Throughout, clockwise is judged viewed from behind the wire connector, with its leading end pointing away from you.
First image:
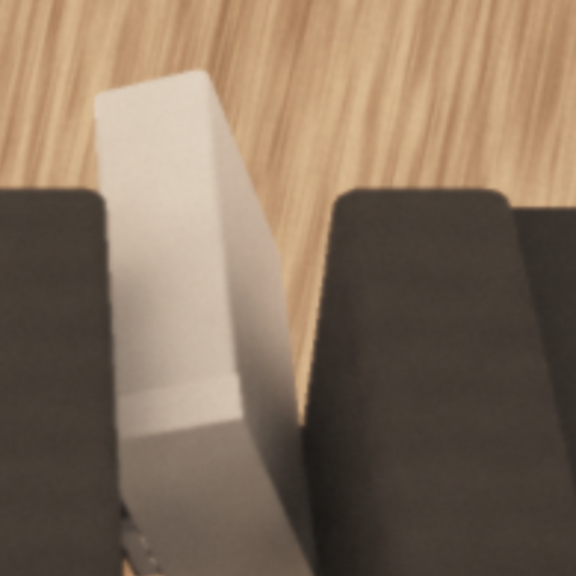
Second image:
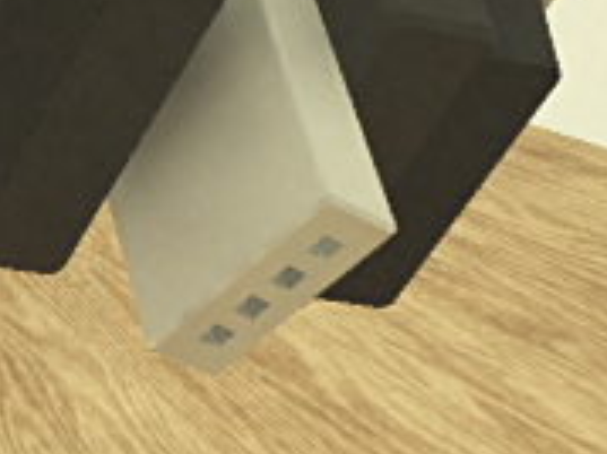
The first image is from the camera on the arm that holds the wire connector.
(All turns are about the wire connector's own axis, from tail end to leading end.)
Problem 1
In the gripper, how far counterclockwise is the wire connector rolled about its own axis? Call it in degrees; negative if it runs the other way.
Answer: 19
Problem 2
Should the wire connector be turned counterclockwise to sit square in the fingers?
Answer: no
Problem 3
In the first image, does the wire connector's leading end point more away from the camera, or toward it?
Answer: away
